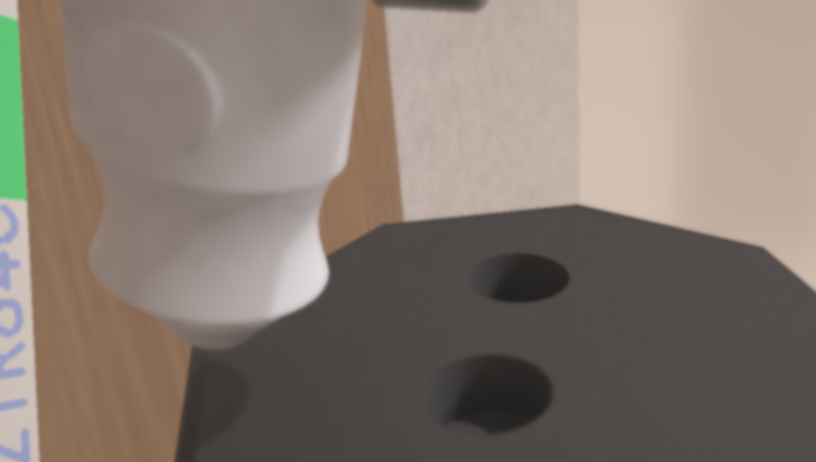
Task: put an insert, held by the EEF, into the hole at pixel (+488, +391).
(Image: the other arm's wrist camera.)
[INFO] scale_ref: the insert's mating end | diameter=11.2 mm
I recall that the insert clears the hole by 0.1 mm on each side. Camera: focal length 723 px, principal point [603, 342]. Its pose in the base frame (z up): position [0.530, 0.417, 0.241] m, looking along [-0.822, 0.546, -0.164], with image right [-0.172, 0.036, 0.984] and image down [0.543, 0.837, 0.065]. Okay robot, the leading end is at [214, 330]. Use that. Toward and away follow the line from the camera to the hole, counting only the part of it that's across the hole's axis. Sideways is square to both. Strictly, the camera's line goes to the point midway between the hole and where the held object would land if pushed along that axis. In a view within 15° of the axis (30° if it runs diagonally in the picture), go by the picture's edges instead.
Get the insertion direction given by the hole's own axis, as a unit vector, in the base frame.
[0.00, 1.00, -0.09]

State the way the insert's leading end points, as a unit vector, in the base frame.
[0.04, 0.94, -0.34]

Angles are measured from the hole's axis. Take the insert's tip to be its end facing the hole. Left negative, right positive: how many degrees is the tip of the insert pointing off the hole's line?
-14.0°

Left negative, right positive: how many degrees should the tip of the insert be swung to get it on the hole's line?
14.0°

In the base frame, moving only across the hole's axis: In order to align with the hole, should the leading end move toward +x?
No

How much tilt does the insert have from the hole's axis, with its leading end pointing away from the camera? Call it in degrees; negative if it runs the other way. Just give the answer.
5.9

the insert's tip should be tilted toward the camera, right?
yes

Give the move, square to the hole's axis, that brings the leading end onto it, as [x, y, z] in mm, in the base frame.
[-4.6, 1.9, 21.5]
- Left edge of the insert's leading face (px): [179, 329]
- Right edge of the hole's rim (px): [550, 380]
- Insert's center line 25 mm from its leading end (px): [223, 18]
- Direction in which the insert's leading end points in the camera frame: [-0.31, 0.78, 0.54]
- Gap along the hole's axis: 5.9 mm
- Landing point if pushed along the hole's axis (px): [231, 387]
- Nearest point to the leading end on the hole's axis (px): [485, 336]
